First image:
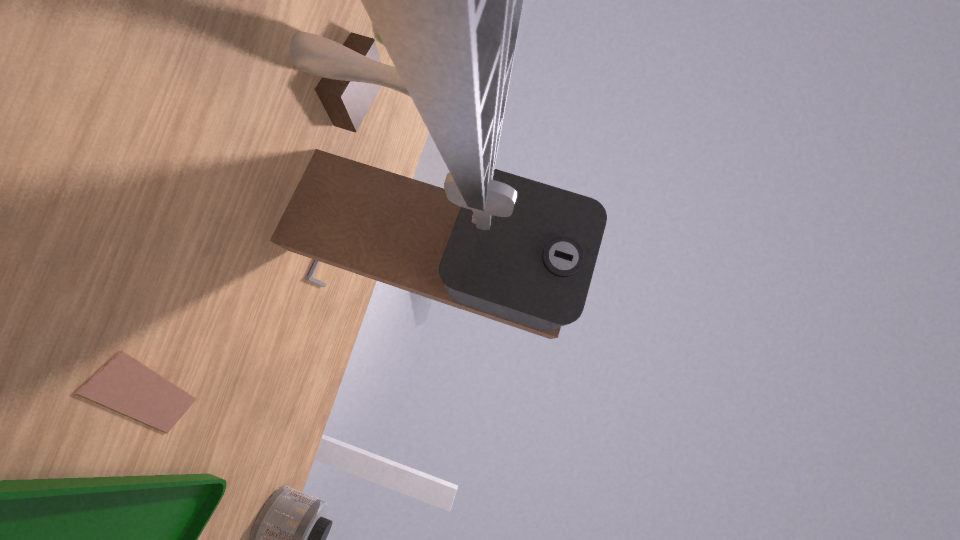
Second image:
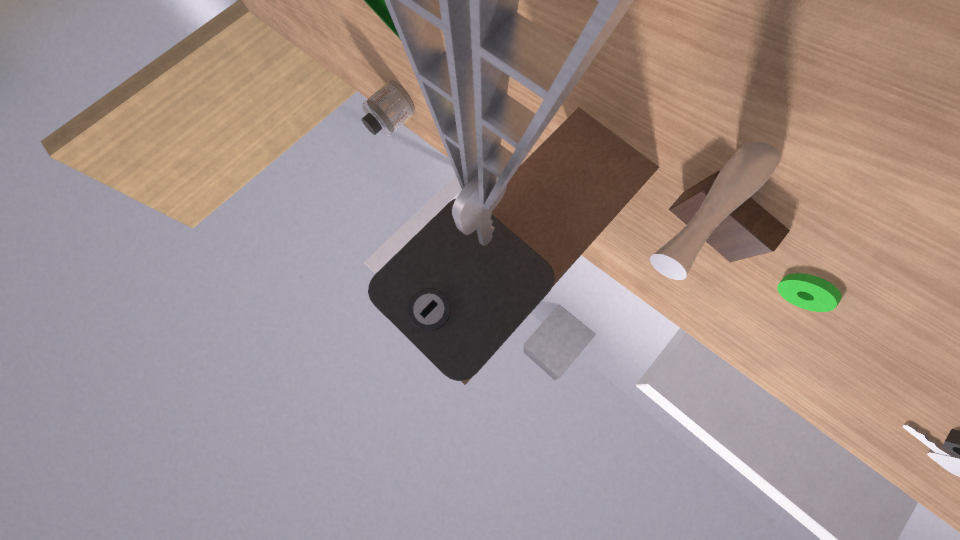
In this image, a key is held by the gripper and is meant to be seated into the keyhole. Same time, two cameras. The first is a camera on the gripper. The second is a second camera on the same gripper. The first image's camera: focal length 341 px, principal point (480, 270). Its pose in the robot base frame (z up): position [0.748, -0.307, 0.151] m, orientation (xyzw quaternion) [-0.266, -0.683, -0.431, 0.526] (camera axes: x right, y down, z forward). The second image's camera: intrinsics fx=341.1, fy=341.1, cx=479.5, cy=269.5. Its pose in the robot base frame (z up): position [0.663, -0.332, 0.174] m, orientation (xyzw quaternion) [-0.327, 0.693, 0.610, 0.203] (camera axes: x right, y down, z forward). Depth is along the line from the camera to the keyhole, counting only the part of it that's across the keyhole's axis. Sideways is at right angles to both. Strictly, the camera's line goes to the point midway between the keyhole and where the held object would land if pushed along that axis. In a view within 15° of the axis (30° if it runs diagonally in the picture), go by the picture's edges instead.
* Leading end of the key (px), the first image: (481, 226)
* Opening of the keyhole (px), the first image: (563, 255)
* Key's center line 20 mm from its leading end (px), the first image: (480, 213)
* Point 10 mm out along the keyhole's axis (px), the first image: (568, 249)
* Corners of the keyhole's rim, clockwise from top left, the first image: (555, 249), (573, 255), (571, 261), (553, 255)
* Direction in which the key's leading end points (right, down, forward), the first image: [0.01, 0.15, 0.99]
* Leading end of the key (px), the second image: (487, 240)
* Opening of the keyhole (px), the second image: (428, 308)
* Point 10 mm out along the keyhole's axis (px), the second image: (425, 306)
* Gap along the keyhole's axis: 7 mm
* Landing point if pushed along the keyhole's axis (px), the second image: (487, 244)
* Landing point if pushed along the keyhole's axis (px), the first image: (481, 231)
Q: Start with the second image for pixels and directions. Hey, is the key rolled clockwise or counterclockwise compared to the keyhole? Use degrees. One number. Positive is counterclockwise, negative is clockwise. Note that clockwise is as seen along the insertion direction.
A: 3
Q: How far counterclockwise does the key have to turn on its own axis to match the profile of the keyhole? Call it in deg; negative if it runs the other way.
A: -3
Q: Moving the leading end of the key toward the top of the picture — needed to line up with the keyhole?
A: No
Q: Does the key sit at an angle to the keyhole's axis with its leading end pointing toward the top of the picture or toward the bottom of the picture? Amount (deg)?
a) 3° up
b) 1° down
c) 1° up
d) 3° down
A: d
